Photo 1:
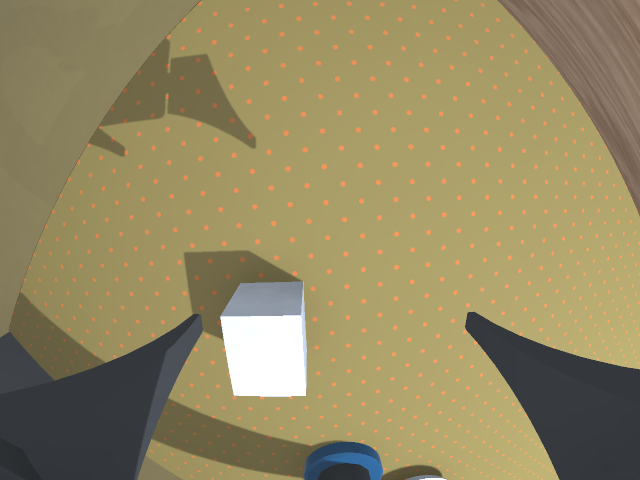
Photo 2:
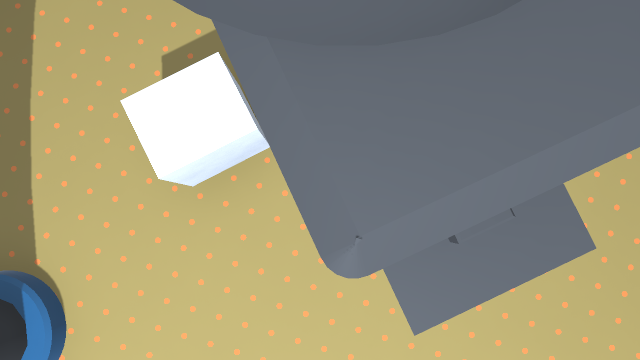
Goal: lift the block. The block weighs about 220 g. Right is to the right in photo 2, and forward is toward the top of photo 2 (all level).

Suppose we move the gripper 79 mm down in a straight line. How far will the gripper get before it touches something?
All the way
